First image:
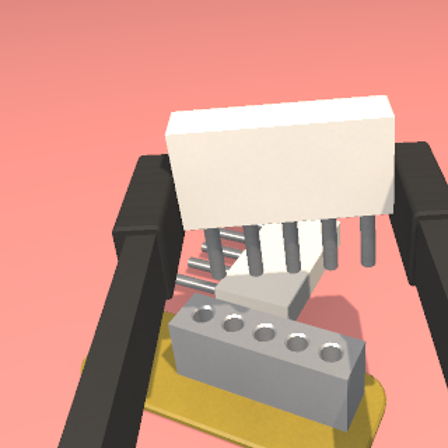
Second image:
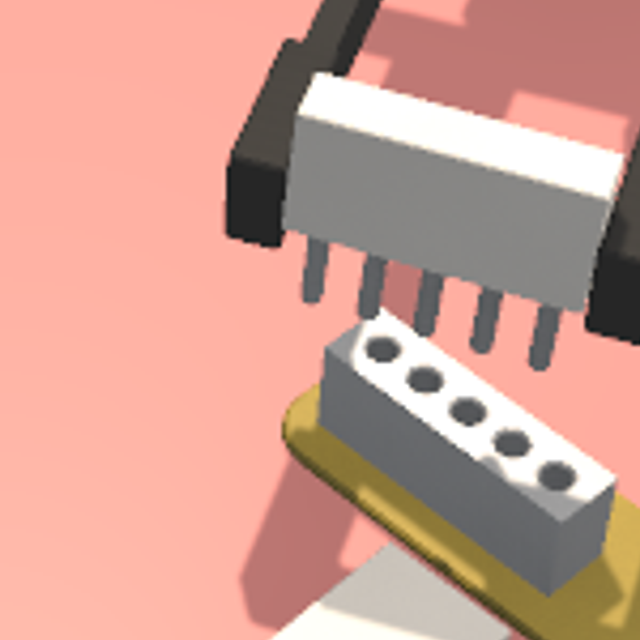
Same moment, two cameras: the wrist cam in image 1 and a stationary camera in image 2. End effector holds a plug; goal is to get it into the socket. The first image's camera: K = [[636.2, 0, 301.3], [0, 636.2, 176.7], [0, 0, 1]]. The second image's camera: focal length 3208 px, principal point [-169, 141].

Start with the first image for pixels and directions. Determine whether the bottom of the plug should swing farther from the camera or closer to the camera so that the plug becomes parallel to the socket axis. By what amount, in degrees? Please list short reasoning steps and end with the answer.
Bottom at [293, 268]
30 mm back along its center line: [282, 146]
If it were straight, that would be at [287, 145]
The difference has a component of 1.2 px closer to the camera
At about 2.49 px/mm, that's 1.2 / 2.49 = 0.5 mm
Its top leans asin(0.5 / 30) = 1° that way, so its bottom points farther from the camera
Answer: Closer, 1°

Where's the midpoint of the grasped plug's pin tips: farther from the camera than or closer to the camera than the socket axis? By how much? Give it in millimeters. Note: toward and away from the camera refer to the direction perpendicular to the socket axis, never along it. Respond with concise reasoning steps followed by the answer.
The first image: bottom at [293, 268], socket at [264, 332]
The second image: bottom at [423, 329], socket at [467, 410]
Let g be the gap along the axis, d the offset away from the first image's camera, and s the offset to the right in the first image
s ≈ 7.3 mm
In the first image it looks 12.5 mm out along the axis: 0.71 g + 0.7 d - 0.02 s = 12.5
In the second image it looks 10.1 mm out along the axis: 0.67 g - 0.74 d + 0.09 s = 10.1
Solving: g = 16.1 mm, d = 1.8 mm
Answer: Farther, 1.8 mm

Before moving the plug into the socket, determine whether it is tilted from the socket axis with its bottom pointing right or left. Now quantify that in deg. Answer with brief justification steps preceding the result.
Bottom at [293, 268]
30 mm back along its center line: [282, 146]
If it were straight, that would be at [287, 145]
The difference has a component of 5.0 px left
At about 5.28 px/mm, that's 5.0 / 5.28 = 0.9 mm
Its top leans asin(0.9 / 30) = 2° that way, so its bottom points right
Answer: Right, 2°

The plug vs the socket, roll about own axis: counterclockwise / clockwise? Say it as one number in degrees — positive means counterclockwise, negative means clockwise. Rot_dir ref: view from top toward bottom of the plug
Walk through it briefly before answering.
Across its bottom, its midline runs from [212, 275] to [375, 262]
Matched to the socket, that would run from [222, 252] to [371, 287]
So it's rolled about 26° counterclockwise
Answer: 26
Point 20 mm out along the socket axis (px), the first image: [258, 262]
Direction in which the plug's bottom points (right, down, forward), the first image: [0.06, 0.85, 0.53]
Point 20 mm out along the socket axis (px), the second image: [482, 313]
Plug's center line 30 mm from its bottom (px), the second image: [452, 172]
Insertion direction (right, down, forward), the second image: [0.04, 0.72, 0.69]
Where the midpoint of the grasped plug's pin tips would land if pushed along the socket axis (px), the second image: [413, 406]
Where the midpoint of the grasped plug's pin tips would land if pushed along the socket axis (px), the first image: [296, 324]
